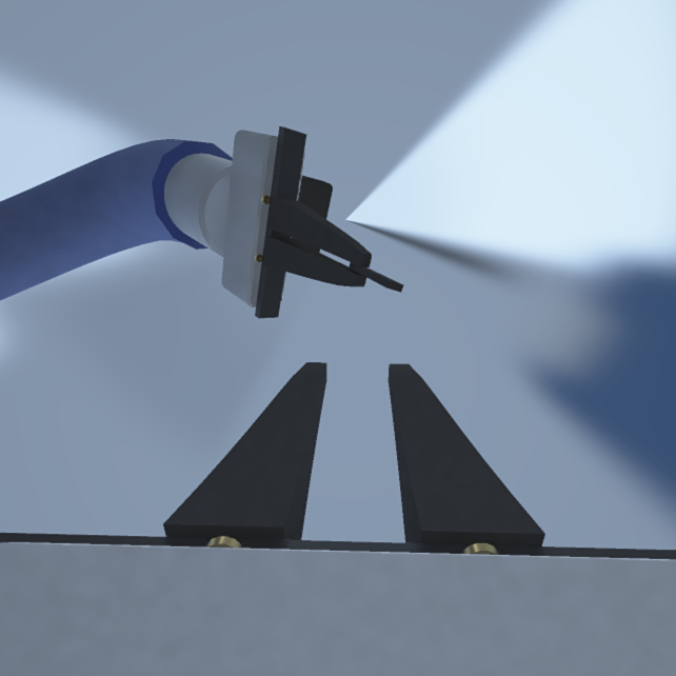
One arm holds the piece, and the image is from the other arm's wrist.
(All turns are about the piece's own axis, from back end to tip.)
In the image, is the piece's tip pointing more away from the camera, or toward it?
toward
